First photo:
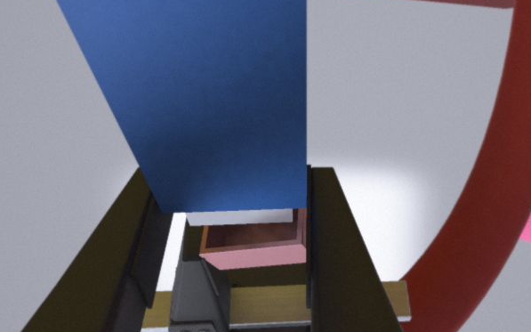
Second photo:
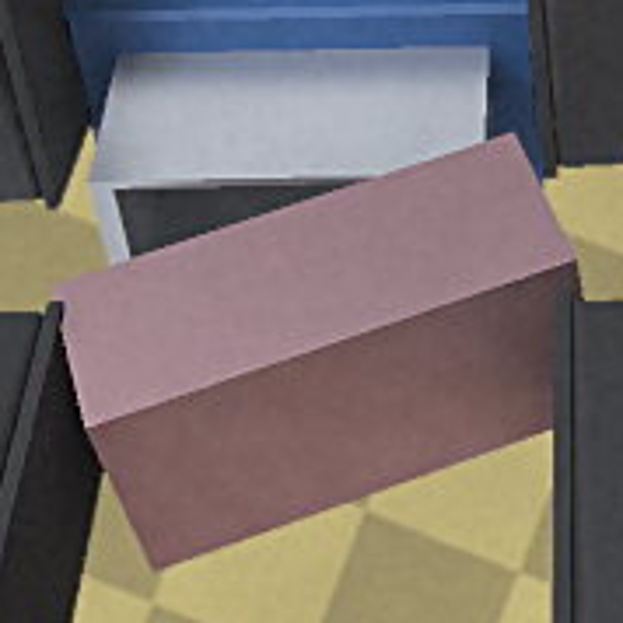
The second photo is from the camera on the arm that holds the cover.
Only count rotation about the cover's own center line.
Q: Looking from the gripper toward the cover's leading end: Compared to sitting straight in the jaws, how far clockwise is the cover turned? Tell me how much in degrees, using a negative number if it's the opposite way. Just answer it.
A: -5.2
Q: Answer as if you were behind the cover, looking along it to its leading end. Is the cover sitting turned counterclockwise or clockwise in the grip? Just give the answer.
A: counterclockwise
